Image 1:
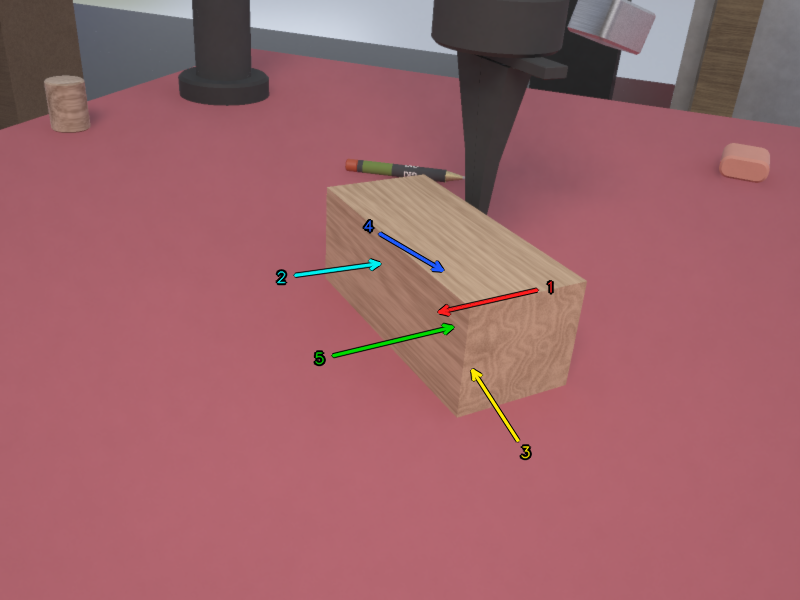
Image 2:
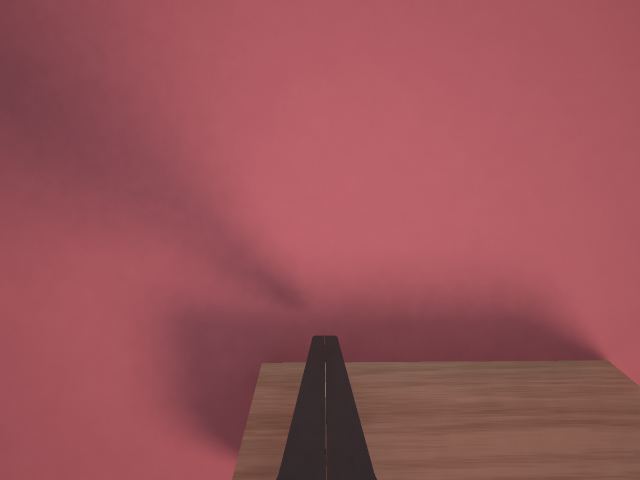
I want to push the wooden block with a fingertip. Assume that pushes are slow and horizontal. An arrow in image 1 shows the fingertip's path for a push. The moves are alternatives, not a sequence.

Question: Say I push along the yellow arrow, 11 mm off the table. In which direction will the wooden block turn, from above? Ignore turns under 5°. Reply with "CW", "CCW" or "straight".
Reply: straight

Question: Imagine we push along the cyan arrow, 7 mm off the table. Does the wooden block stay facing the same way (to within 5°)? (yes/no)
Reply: no

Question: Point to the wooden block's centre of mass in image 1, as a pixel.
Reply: (438, 279)

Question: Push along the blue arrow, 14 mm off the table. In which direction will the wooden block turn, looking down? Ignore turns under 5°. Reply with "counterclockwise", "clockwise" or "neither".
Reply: clockwise
